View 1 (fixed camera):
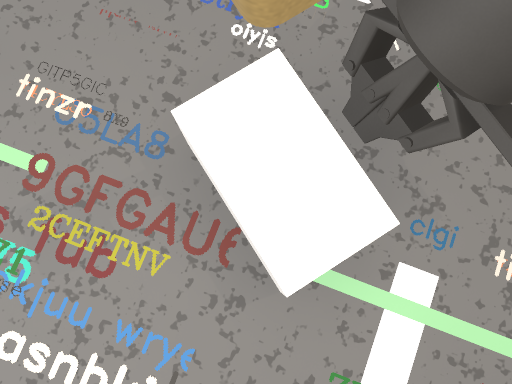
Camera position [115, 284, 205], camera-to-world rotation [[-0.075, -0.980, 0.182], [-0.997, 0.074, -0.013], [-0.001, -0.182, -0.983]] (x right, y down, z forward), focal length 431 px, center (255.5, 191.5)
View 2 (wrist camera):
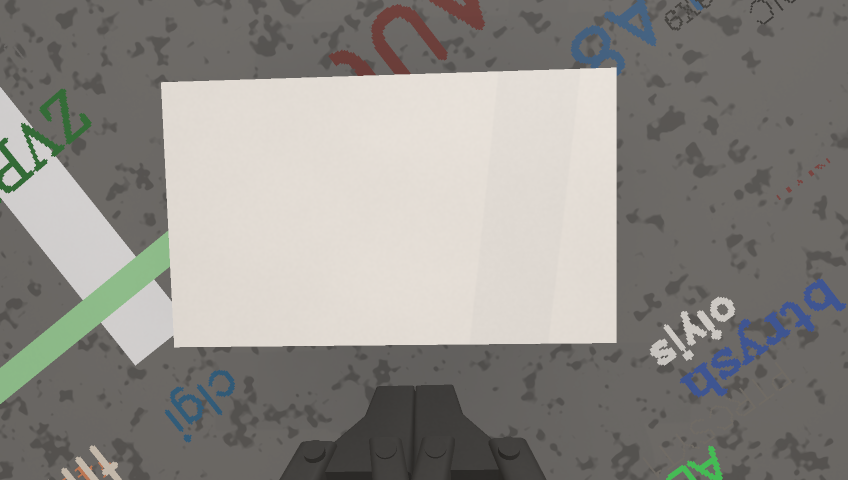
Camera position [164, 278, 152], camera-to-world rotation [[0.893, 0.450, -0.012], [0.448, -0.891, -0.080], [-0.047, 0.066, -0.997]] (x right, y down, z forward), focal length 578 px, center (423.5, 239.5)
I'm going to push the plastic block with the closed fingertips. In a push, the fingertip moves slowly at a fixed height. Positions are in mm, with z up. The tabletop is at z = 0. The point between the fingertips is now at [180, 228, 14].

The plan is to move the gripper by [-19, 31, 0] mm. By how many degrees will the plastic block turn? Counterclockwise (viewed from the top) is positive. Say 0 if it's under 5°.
0

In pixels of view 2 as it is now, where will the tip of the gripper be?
[403, 262]

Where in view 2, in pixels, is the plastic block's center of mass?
[398, 210]

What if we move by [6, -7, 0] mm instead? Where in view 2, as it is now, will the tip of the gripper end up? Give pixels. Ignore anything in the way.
[423, 447]

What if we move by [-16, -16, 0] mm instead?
[332, 438]

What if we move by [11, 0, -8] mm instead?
[455, 418]

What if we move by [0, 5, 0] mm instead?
[426, 393]

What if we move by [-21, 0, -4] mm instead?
[345, 368]

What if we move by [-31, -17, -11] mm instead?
[286, 400]

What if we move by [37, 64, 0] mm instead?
[679, 245]
